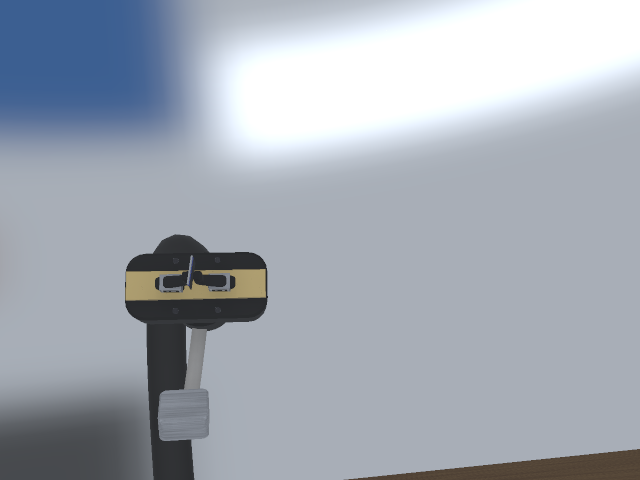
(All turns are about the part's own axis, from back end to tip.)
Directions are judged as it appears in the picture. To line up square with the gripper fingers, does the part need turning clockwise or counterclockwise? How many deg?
counterclockwise, 8 degrees
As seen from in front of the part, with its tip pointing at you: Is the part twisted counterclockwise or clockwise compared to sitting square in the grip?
clockwise
